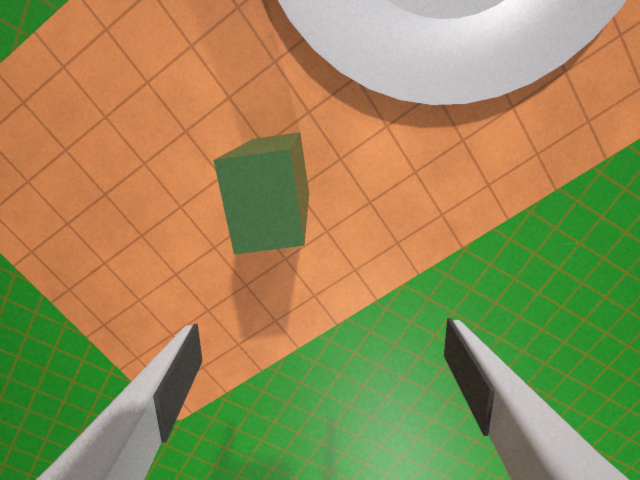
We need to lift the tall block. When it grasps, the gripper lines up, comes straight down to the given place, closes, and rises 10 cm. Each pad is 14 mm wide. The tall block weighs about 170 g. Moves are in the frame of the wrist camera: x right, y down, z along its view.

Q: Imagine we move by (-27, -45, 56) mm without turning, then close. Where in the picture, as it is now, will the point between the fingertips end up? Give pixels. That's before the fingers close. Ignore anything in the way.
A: (261, 210)

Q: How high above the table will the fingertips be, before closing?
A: 126 mm

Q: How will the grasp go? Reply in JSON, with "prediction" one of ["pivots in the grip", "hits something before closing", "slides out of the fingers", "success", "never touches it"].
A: {"prediction": "never touches it"}
